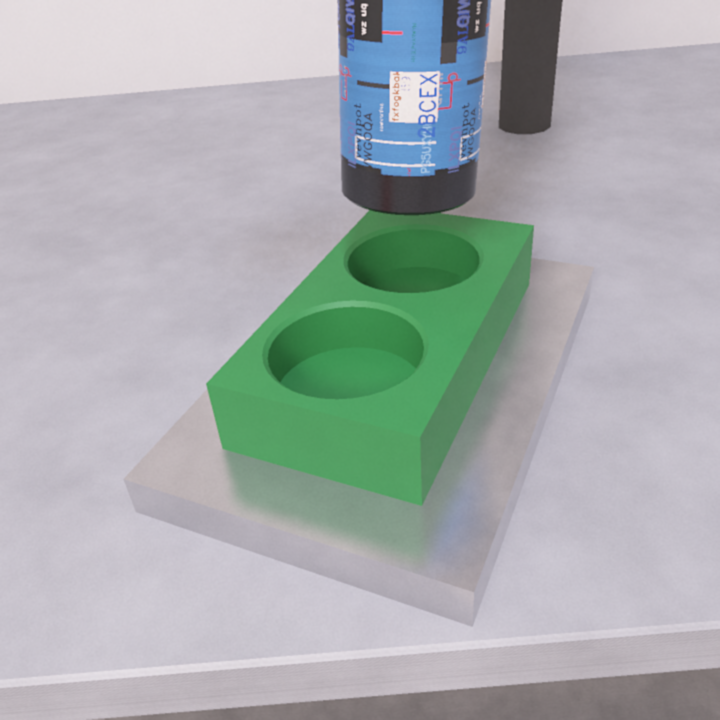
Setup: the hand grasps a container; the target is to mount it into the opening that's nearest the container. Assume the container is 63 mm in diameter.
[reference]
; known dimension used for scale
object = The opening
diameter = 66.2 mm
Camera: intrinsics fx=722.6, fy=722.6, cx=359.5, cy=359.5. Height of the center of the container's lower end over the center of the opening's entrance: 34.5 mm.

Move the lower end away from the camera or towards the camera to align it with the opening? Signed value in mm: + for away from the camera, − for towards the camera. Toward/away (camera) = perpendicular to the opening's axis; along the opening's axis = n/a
+0.7
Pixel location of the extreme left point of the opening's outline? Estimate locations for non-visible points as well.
(347, 258)
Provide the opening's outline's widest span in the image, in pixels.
132 px
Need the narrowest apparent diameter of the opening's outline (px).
65 px
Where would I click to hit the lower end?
(408, 192)
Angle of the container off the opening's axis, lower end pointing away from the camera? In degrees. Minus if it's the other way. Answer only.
-5
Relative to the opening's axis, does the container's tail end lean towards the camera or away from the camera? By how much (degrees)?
away, 5°
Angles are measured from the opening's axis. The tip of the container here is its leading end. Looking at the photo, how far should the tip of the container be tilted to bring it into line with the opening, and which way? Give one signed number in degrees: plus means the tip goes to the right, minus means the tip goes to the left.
3°
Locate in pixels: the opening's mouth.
(412, 256)
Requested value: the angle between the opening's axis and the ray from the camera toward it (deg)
61°
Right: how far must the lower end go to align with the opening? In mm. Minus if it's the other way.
+1.4
